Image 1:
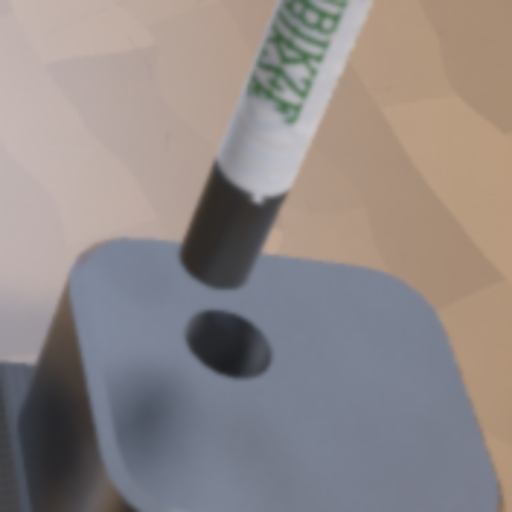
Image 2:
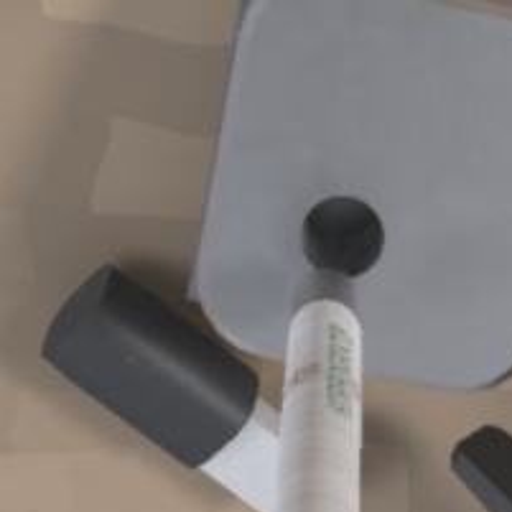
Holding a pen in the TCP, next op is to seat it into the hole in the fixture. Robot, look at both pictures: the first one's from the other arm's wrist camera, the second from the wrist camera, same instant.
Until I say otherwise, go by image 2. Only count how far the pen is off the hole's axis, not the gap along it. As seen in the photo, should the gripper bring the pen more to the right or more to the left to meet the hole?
It should bring it more to the right.
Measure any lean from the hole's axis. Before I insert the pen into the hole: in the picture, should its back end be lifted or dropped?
Lifted
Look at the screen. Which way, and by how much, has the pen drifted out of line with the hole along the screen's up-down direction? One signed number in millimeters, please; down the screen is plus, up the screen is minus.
+5.1 mm
